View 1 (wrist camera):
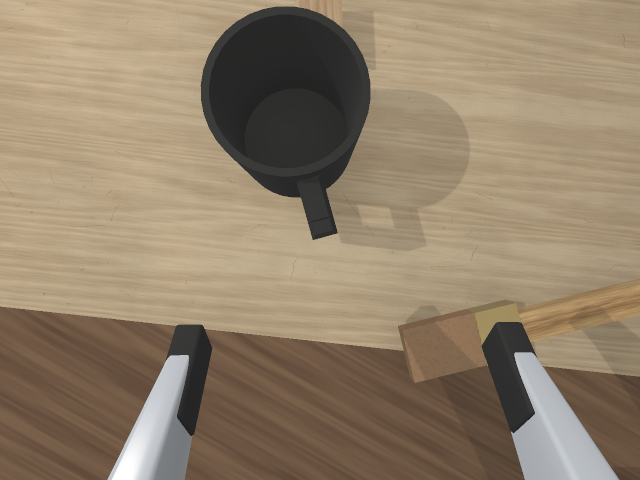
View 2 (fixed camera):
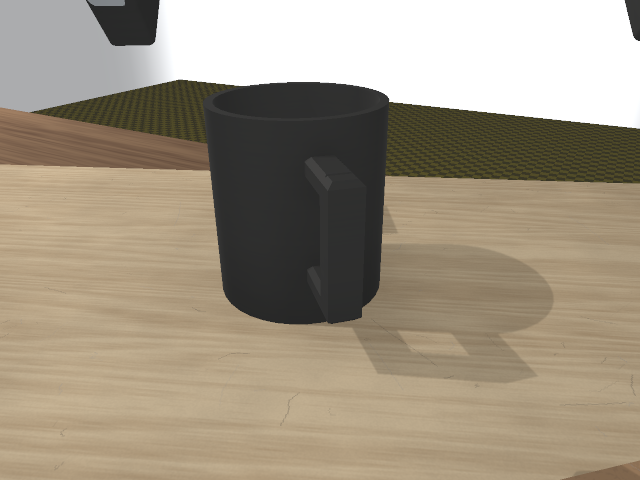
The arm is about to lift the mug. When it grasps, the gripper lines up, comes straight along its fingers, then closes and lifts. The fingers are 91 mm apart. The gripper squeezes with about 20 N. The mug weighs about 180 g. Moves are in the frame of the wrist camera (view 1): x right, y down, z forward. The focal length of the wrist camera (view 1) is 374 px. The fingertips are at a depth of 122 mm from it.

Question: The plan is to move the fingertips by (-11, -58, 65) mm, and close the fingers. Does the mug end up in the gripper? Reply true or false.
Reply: true
